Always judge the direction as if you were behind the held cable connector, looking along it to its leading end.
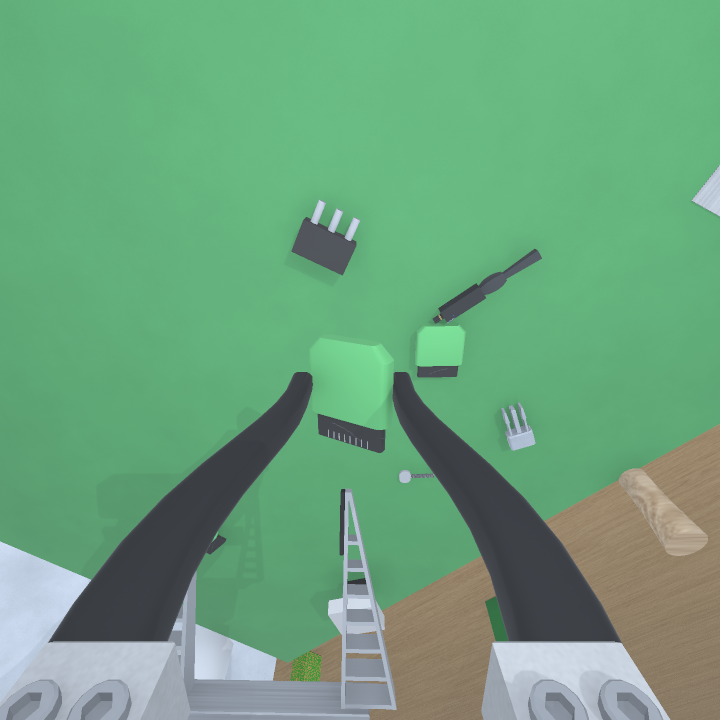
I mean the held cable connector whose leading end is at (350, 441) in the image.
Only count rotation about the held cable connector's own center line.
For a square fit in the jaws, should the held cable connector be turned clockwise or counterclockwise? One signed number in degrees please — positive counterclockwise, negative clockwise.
30
